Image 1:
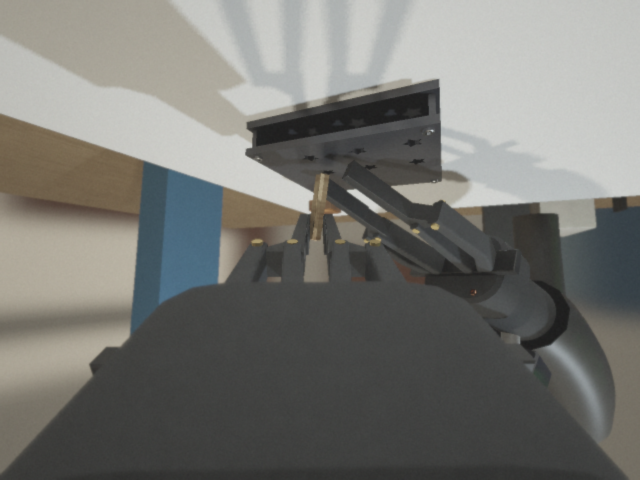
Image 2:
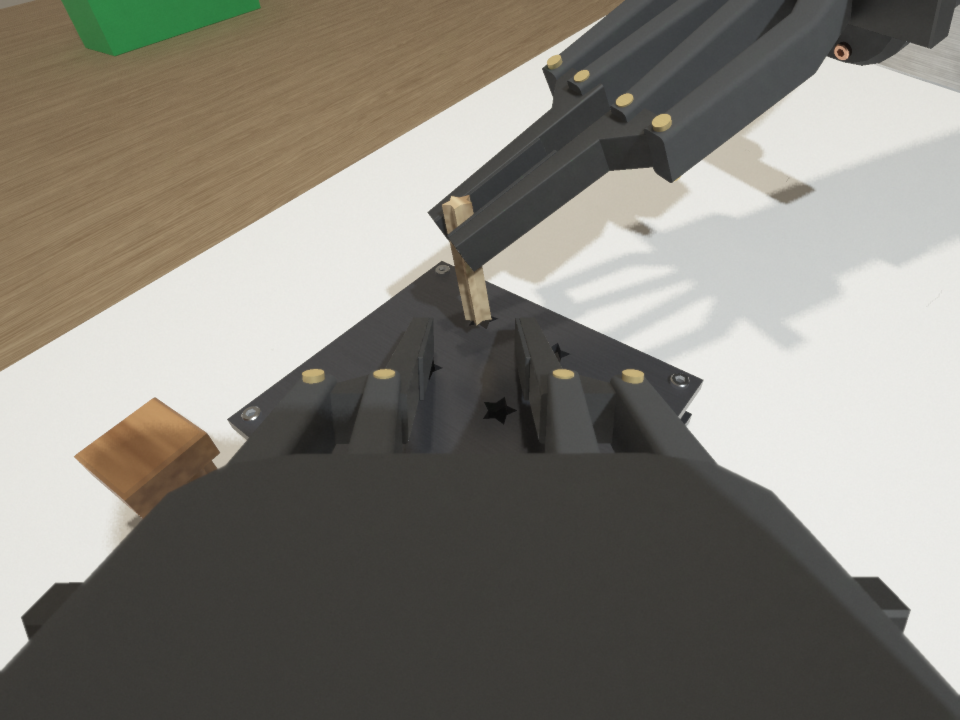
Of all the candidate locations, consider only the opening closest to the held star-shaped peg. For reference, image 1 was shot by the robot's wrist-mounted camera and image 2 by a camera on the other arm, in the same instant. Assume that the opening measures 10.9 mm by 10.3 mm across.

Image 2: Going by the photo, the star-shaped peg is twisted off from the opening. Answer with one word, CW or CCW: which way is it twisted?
CW

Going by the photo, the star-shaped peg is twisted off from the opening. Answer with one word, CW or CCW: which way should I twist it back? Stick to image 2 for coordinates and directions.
CCW

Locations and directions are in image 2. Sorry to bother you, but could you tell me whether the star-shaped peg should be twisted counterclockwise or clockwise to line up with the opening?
Counterclockwise

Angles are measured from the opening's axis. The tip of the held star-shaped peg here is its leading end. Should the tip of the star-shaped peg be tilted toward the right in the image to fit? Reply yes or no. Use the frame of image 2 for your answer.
no

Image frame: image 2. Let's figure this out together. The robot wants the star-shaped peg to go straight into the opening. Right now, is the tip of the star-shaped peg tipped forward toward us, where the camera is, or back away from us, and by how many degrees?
Forward toward us, 5.3 degrees.

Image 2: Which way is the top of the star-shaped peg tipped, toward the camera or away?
away

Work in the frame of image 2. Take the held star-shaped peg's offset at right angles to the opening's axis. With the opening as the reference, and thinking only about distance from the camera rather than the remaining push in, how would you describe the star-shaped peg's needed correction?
Further from the camera

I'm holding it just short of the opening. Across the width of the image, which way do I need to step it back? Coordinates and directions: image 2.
To the right.

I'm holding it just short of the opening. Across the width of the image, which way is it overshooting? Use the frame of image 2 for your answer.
To the left.

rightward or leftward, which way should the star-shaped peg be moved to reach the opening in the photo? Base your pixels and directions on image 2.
rightward
